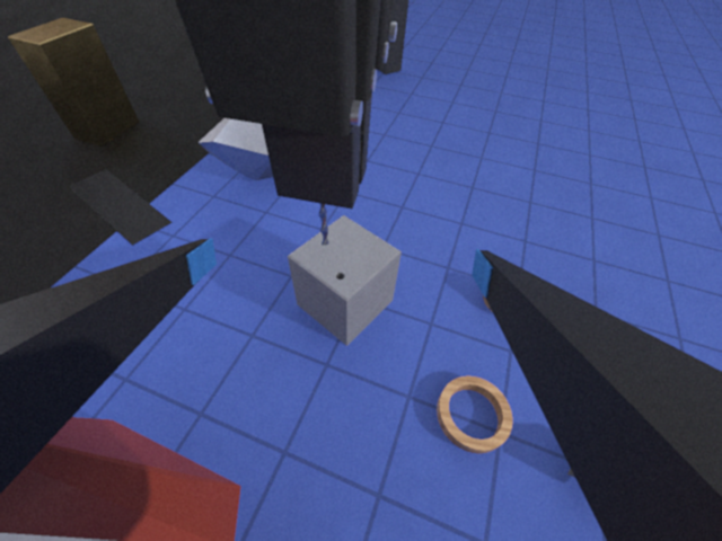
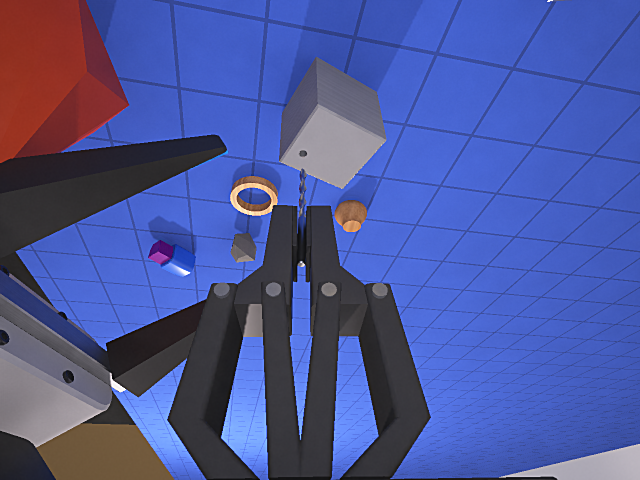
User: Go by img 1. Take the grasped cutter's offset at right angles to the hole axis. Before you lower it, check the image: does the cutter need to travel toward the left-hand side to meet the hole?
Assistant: No

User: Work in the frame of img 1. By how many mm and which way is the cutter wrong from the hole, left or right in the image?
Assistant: 5.5 mm left

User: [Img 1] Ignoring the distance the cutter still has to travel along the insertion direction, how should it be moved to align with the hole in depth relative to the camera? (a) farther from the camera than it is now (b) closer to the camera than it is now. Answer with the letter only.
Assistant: b

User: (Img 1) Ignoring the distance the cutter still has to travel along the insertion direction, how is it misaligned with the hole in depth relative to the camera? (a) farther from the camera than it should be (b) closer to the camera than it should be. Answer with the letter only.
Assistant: a
